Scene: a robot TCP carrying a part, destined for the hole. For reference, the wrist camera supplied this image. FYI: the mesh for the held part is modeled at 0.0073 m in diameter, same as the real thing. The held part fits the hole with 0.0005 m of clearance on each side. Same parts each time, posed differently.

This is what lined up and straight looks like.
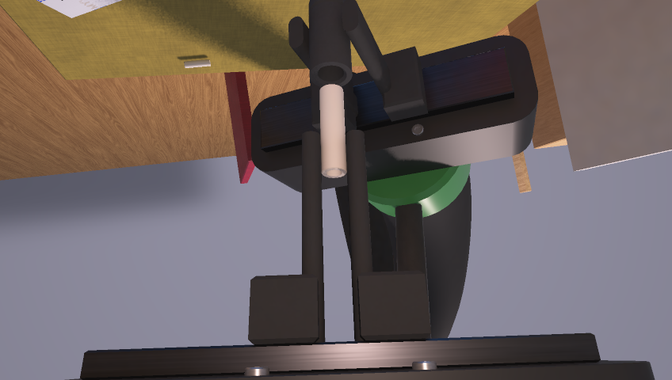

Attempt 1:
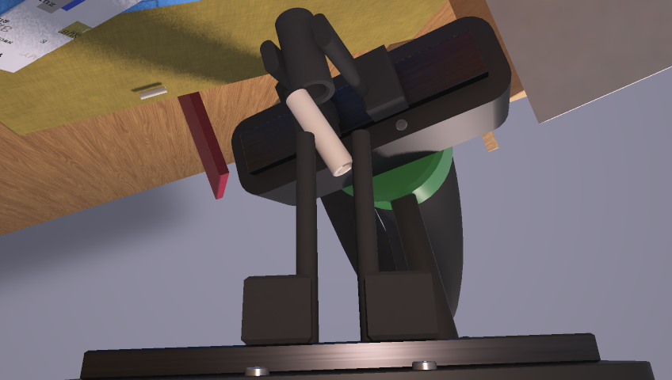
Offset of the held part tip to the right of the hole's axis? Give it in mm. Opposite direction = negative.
-5.5
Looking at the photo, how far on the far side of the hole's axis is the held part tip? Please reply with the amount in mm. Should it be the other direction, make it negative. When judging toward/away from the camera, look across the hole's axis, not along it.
-2.4
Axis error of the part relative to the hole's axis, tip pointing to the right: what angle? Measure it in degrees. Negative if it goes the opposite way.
-17
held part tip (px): (296, 97)
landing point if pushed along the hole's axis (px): (295, 94)

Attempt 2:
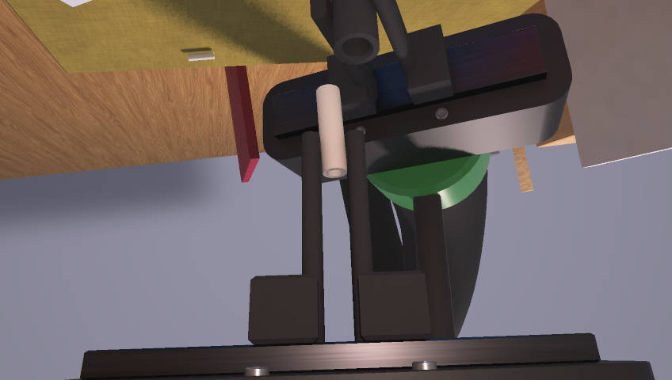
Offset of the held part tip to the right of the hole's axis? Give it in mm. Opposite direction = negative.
-9.1
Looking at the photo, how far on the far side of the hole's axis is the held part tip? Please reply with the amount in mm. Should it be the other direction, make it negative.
10.7
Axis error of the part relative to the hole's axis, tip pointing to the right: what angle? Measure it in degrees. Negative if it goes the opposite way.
-3
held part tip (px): (327, 91)
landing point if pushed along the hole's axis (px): (327, 74)

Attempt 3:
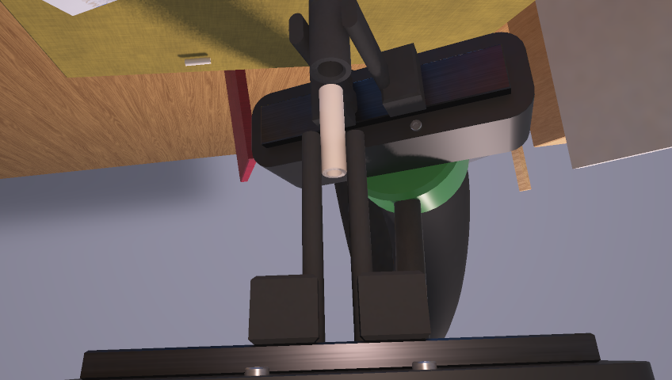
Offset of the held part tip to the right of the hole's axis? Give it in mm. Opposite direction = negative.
-0.1
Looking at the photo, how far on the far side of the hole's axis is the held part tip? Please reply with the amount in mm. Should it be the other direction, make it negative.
-1.7
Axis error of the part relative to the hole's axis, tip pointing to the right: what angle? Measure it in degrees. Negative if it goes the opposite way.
0
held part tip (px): (330, 90)
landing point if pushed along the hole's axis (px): (330, 67)

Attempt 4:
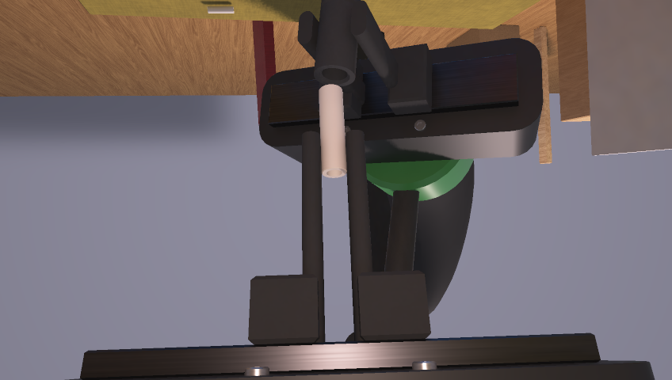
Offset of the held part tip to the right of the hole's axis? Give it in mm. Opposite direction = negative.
-0.8
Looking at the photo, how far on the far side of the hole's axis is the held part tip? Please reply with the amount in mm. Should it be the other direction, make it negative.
-4.0
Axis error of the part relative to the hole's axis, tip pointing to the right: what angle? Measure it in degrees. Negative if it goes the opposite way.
-7
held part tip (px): (330, 91)
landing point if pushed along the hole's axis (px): (332, 69)

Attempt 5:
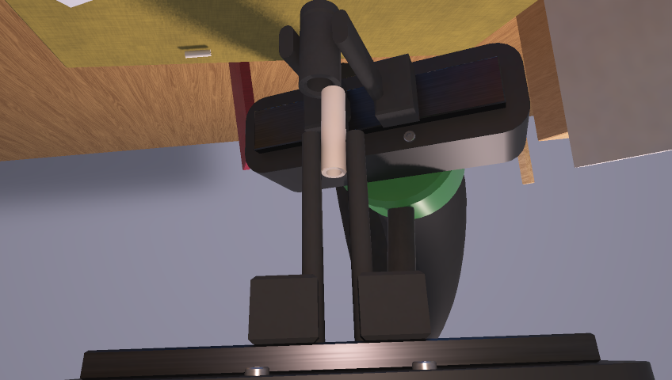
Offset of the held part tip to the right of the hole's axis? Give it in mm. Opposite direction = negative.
4.1
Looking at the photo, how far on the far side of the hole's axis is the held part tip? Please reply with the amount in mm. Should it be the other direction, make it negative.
-1.0
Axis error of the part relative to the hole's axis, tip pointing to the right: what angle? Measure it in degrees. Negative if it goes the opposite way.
0
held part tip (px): (333, 93)
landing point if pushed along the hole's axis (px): (333, 85)

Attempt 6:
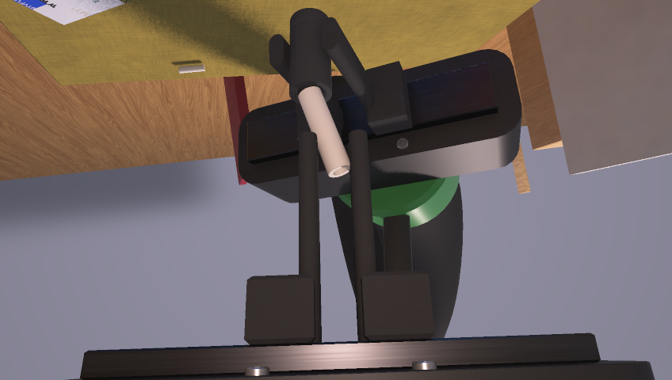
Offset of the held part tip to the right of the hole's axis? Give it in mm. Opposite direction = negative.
-0.4
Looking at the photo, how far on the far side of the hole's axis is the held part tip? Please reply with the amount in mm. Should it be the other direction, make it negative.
-2.1
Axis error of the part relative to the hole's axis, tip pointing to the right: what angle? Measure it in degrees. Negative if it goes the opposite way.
-18
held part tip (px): (309, 94)
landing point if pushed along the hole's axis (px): (309, 90)

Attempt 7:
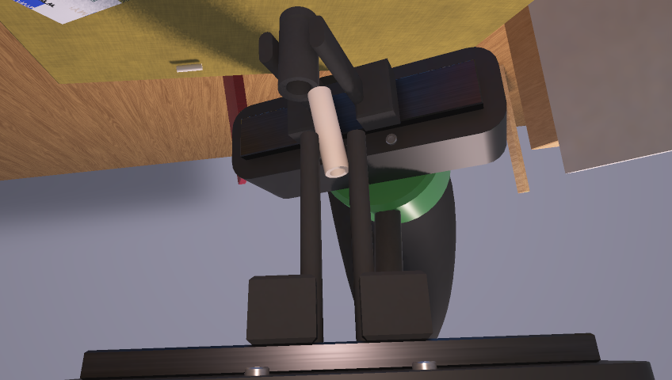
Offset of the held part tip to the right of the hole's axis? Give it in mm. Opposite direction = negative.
6.5
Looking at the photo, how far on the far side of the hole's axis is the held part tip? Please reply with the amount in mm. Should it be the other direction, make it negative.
-4.9
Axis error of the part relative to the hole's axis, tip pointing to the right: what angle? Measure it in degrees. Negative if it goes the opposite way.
-10
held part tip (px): (319, 93)
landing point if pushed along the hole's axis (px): (319, 80)
